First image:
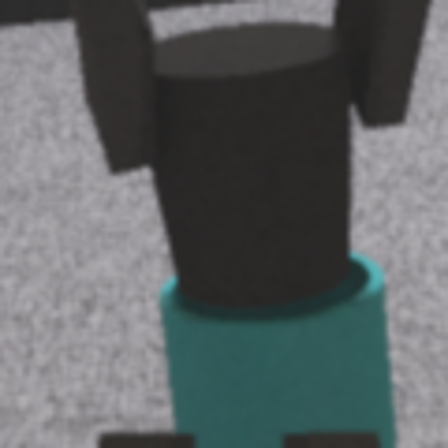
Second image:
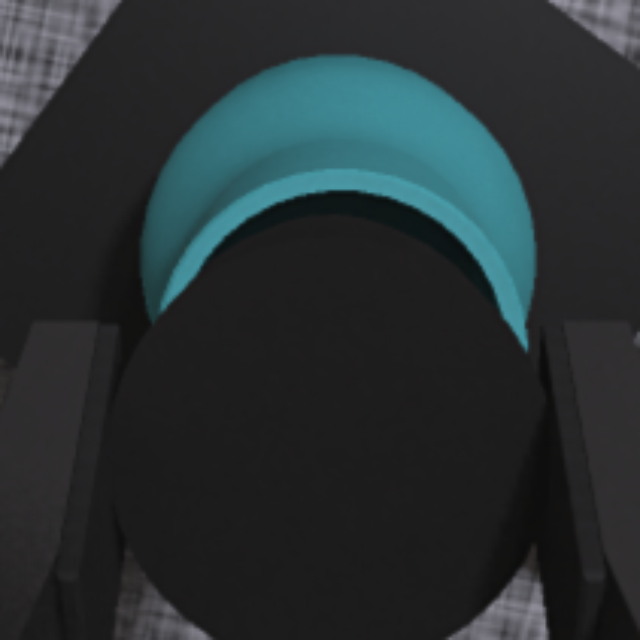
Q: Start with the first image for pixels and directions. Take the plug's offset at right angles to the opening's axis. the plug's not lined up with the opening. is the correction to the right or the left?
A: to the right
